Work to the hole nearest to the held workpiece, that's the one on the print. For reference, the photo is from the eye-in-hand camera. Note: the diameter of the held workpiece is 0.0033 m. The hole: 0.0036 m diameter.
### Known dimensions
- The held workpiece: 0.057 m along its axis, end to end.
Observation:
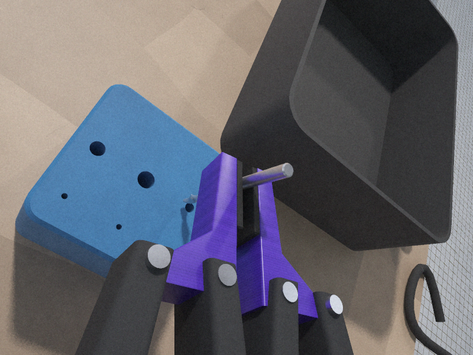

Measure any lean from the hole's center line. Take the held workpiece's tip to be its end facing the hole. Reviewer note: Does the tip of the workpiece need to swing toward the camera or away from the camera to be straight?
The tip needs to swing 4° toward the camera.

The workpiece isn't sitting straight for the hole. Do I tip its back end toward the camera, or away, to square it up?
Away

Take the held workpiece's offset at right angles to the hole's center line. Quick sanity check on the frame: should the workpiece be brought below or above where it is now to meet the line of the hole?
Below

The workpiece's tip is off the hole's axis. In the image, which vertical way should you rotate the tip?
Down

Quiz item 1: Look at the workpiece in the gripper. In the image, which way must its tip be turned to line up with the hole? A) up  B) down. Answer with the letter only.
B

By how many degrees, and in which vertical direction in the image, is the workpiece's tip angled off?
3° up

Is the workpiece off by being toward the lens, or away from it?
Toward the lens, 1 mm.

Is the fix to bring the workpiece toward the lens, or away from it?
Away from the lens, 1 mm.
